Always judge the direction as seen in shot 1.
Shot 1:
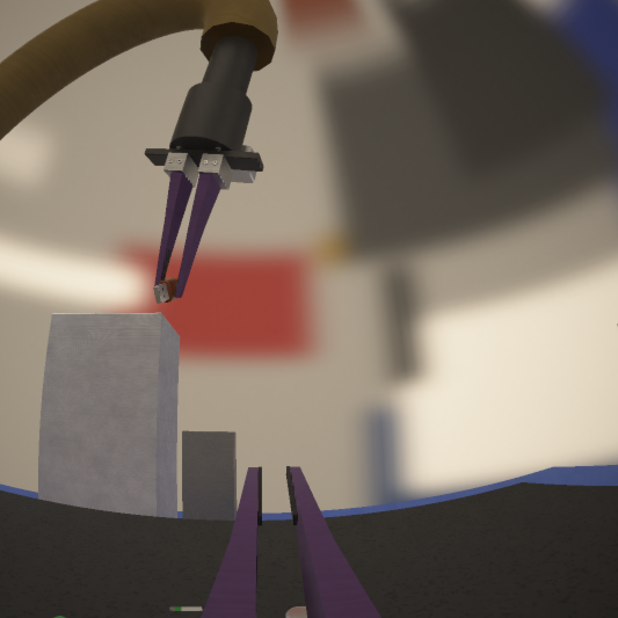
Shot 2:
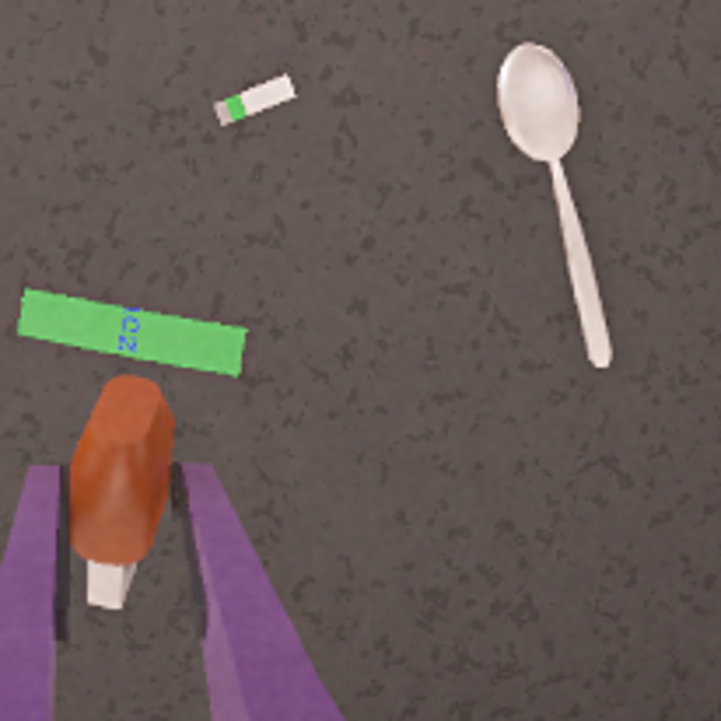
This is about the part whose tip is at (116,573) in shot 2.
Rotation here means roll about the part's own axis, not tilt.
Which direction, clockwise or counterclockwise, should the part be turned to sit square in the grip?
Clockwise
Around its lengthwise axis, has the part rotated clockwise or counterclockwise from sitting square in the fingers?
Counterclockwise
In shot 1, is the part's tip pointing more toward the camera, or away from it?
Toward
